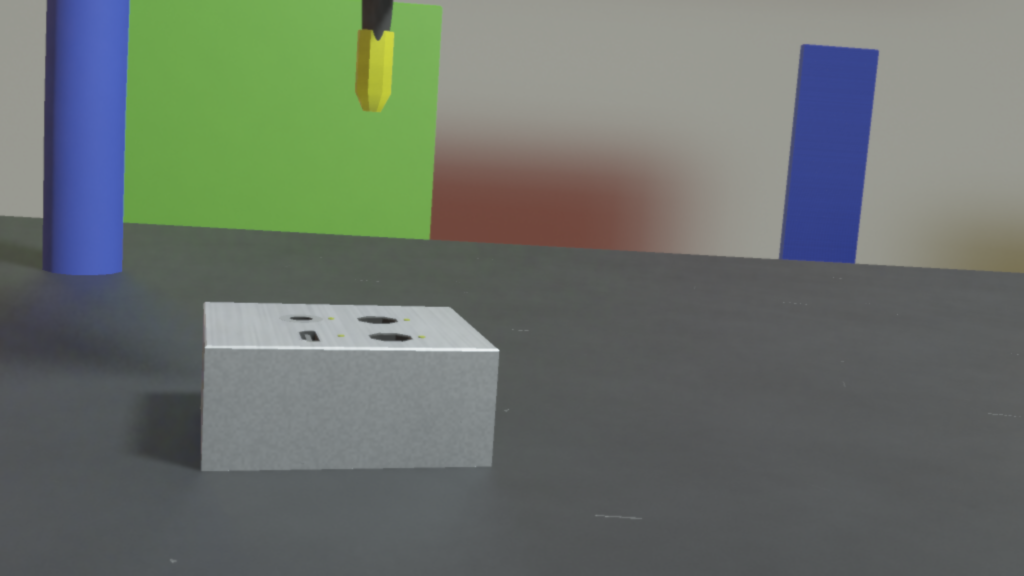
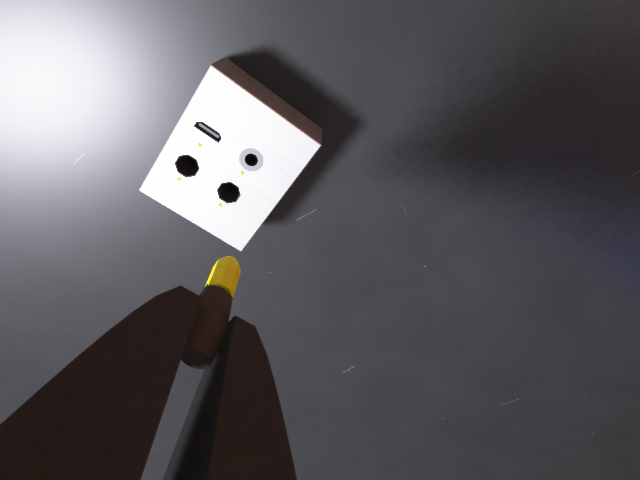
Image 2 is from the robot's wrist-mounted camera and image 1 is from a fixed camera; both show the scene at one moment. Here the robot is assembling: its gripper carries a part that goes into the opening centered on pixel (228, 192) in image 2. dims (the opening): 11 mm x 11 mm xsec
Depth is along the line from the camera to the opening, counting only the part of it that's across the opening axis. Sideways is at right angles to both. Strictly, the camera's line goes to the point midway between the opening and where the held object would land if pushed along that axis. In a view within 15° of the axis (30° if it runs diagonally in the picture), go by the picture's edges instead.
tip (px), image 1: (371, 111)
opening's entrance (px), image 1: (377, 319)
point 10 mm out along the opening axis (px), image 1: (379, 287)
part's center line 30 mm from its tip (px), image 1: (377, 9)
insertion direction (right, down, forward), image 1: [-0.07, 0.99, 0.15]
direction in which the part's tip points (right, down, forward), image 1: [-0.07, 0.99, 0.15]
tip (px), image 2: (230, 261)
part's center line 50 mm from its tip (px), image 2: (199, 346)
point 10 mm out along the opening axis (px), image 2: (225, 200)
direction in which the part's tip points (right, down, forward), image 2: [0.00, -0.48, 0.87]
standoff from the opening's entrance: 61 mm
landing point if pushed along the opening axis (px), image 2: (251, 201)
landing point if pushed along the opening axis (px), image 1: (361, 312)
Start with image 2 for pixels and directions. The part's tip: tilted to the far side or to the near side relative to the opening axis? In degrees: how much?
0 degrees
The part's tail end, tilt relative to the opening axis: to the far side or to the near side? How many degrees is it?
0 degrees
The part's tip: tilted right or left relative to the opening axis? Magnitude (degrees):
0 degrees
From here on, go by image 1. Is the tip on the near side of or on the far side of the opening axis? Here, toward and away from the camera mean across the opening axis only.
far side
